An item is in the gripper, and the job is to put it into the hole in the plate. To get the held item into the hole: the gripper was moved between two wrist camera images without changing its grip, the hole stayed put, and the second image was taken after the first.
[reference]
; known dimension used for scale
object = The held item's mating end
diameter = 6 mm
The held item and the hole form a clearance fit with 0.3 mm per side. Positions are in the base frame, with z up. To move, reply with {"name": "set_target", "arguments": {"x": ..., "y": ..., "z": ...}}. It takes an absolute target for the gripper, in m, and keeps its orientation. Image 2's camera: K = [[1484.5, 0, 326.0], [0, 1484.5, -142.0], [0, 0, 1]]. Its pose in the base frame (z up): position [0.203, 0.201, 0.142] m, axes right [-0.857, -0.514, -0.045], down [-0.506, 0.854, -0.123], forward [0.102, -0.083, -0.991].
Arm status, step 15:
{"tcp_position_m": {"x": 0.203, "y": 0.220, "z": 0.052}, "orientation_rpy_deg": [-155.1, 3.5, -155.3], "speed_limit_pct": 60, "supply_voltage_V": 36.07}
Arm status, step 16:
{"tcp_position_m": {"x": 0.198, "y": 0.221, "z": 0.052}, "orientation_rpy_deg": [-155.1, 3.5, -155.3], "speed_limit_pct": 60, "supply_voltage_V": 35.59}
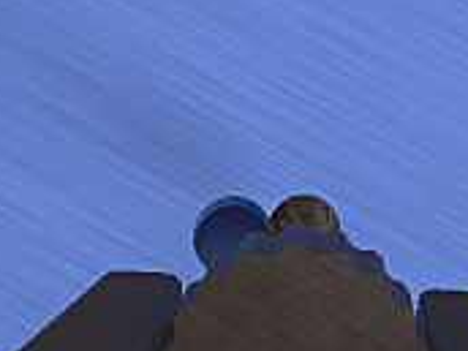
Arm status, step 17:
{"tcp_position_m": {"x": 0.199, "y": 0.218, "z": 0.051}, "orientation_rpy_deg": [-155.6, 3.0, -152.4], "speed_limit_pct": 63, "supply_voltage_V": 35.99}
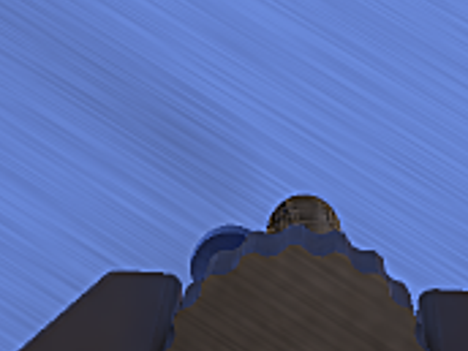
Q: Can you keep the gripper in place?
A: {"name": "set_target", "arguments": {"x": 0.199, "y": 0.218, "z": 0.051}}
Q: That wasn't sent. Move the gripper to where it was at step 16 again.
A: {"name": "set_target", "arguments": {"x": 0.198, "y": 0.221, "z": 0.052}}
